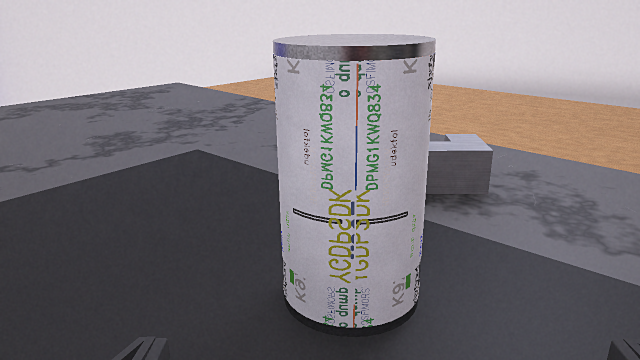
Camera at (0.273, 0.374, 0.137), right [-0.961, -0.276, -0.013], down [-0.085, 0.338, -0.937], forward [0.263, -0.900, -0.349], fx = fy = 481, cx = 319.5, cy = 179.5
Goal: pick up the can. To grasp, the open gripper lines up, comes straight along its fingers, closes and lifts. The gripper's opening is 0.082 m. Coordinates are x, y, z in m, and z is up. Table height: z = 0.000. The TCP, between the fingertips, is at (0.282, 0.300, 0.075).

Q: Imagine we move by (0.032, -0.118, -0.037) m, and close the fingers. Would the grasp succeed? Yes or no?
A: Yes

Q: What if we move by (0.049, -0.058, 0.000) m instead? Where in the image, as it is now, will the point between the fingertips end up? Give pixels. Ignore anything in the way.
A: (263, 204)

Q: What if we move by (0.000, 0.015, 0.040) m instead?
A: (379, 170)

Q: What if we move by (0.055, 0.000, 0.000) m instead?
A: (133, 302)

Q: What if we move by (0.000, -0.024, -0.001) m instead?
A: (401, 286)

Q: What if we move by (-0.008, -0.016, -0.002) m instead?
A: (434, 313)

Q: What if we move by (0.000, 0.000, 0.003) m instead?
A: (386, 336)

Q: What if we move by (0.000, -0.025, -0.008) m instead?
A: (400, 309)
